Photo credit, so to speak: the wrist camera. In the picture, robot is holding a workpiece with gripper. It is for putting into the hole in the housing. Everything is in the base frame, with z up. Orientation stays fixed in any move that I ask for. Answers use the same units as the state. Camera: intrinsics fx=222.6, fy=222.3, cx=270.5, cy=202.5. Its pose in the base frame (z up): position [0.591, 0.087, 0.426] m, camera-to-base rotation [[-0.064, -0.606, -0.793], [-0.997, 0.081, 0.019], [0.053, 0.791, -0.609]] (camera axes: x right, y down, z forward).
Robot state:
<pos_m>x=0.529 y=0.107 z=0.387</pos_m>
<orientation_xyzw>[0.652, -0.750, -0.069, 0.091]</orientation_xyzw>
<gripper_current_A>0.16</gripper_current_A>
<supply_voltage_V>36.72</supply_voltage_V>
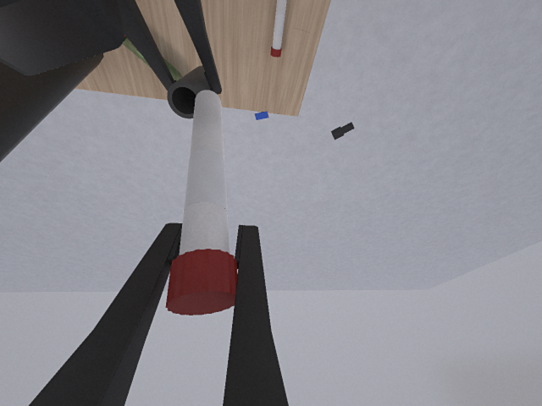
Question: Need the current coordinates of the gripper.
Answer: x=0.529 y=0.107 z=0.387
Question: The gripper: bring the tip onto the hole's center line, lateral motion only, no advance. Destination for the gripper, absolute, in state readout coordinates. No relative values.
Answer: x=0.528 y=0.122 z=0.387
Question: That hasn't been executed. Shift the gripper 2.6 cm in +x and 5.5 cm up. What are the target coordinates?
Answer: x=0.555 y=0.107 z=0.442
